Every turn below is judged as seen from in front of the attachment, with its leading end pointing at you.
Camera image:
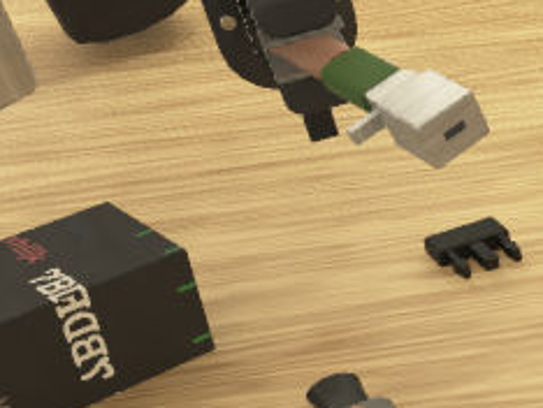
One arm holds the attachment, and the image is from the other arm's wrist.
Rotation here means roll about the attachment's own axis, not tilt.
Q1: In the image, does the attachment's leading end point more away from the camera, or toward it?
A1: Toward
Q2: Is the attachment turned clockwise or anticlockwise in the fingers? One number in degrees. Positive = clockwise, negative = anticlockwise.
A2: -10
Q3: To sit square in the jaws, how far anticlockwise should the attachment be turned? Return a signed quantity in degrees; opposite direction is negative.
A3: -10
